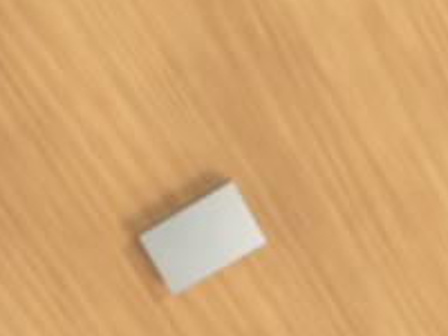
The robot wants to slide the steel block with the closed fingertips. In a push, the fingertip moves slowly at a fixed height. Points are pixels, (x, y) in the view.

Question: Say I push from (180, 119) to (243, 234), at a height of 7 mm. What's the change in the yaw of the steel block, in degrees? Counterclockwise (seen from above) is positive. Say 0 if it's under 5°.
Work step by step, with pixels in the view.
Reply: In the view, it goes mostly down.
The center of mass is at (201, 236).
The push's line passes right of the center of mass.
Pushing down, right of the center of mass, turns it clockwise.
Answer: -51
